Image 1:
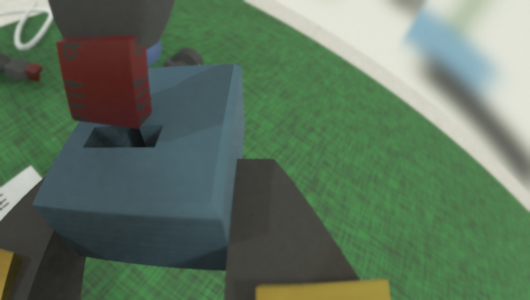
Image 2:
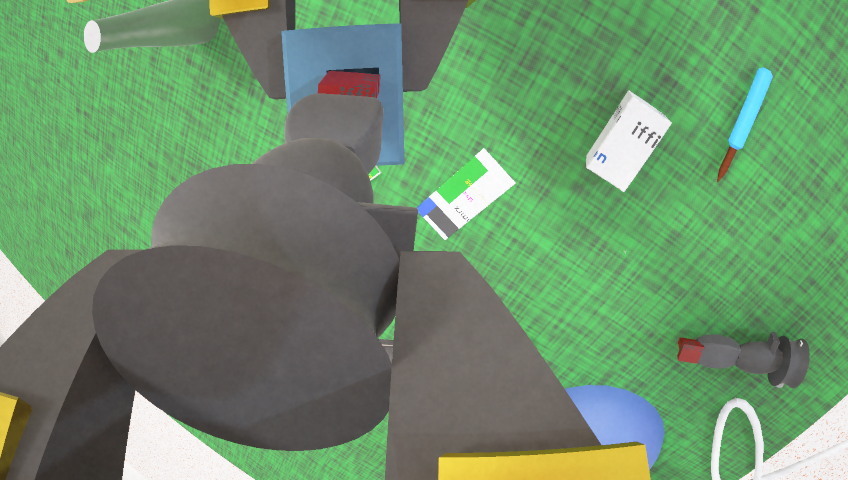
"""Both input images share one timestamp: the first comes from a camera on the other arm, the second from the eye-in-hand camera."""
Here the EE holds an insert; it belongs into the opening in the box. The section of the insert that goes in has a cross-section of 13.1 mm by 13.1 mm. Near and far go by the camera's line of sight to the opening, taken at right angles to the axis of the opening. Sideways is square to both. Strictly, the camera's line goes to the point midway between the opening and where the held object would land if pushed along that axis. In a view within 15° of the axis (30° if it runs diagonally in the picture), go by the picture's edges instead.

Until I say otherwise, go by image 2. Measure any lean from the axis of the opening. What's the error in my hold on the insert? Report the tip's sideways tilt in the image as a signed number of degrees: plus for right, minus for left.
5°
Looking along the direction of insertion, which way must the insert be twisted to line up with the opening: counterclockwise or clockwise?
counterclockwise
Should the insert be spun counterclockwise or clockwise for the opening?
Counterclockwise
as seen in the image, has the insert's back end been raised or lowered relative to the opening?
it's been lowered.
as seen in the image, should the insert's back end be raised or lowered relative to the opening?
it should be raised.
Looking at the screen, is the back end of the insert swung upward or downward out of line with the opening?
downward
